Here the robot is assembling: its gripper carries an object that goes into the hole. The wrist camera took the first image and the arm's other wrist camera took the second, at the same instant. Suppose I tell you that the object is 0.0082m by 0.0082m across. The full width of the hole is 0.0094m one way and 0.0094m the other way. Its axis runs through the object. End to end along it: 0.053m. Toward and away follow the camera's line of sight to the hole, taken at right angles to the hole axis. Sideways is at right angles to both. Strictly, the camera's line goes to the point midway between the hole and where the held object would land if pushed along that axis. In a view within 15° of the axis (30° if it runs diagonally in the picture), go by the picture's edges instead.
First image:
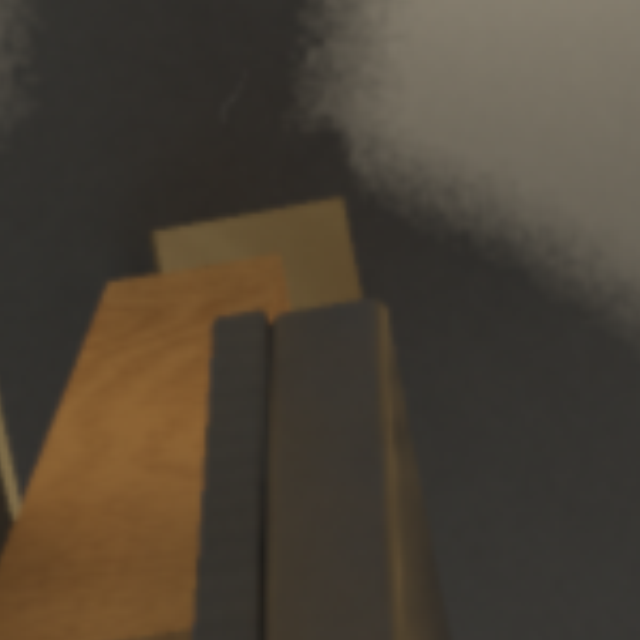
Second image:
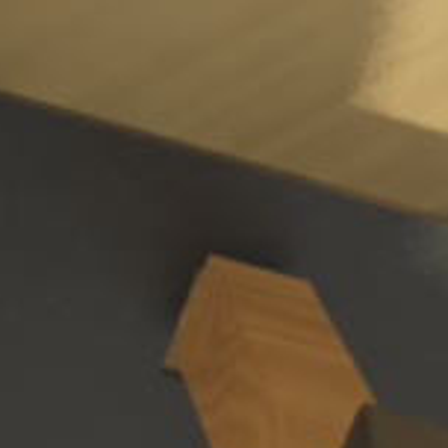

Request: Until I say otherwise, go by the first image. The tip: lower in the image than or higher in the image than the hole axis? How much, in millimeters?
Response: 1.5 mm lower
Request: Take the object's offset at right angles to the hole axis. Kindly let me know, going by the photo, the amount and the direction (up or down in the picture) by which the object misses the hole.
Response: Down, 1.5 mm
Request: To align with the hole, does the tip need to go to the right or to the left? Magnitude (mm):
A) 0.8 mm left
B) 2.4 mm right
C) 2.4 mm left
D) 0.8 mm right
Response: B
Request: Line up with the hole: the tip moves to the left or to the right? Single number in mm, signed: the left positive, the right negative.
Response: -2.4
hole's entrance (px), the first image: (264, 309)
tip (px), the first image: (210, 352)
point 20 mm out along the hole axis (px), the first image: (243, 423)
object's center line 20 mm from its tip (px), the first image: (183, 470)
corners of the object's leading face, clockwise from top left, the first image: (108, 282), (280, 253), (311, 420), (141, 450)
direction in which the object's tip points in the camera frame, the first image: [0.03, -0.15, 0.99]
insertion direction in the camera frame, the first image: [0.04, -0.16, 0.99]
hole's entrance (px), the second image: (234, 337)
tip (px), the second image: (240, 316)
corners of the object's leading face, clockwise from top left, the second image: (209, 254), (308, 282), (270, 375), (172, 349)
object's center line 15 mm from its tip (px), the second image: (280, 400)
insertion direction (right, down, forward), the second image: [-0.11, -0.44, 0.89]
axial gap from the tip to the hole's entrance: 2.4 mm
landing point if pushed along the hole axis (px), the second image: (234, 303)
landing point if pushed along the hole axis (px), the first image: (213, 339)
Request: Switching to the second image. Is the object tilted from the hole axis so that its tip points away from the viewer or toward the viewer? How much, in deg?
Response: 0 degrees
